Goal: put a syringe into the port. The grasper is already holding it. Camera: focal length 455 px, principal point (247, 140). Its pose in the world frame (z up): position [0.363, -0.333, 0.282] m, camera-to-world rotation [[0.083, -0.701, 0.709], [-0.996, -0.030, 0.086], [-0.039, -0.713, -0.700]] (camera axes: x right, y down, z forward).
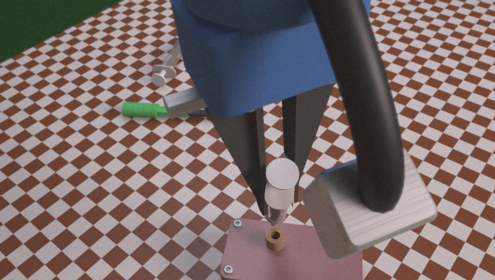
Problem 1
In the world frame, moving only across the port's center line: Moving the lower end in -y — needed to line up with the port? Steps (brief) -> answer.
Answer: Move right ≈ 1.2 mm, along [0.04, -1.00, 0.00]
Move away from the camera ≈ -6.4 mm, along [1.00, 0.04, 0.00]
y: 1.2 × -1.0 + -6.4 × 0.04 = -1.5 mm
Final answer: yes
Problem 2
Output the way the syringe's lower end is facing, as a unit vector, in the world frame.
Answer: [0.35, 0.06, -0.93]
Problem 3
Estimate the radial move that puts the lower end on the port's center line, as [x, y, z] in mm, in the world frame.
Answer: [-6.3, -1.4, 0.0]
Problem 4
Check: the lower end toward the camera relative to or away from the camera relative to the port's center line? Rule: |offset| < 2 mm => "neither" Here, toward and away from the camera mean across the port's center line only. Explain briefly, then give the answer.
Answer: Lower end at (273, 222), port at (275, 235)
Gap along the axis ≈ 4.6 mm
Pushed straight in, it lands at (273, 226)
Its miss has a component of 8.3 px away from the camera
Scale that way ≈ 1.3 px/mm
Offset = 8.3 / 1.3 = 6.4 mm
Final answer: away
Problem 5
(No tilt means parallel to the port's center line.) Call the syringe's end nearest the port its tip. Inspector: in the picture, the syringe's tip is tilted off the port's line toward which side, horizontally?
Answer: Left
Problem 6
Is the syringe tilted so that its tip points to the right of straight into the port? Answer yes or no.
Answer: no
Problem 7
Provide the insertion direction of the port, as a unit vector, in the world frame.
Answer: [0.00, 0.00, -1.00]
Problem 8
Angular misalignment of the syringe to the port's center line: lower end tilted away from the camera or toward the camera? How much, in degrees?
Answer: away, 21°
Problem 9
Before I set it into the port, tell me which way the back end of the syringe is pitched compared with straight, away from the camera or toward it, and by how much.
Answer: Toward the camera by 21°
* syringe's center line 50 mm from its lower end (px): (277, 199)
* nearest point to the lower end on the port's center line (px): (275, 231)
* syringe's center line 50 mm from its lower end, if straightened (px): (273, 171)
